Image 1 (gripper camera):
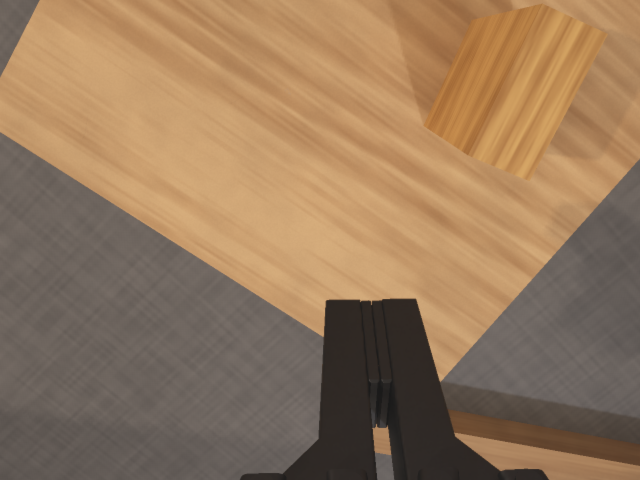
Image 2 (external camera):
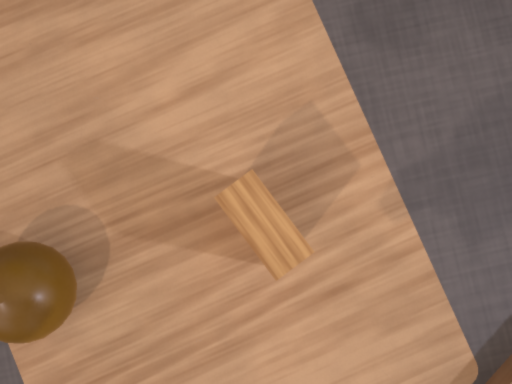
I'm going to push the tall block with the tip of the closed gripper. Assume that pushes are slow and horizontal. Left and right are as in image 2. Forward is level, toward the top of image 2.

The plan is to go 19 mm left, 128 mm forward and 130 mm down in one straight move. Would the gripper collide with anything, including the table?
Yes.
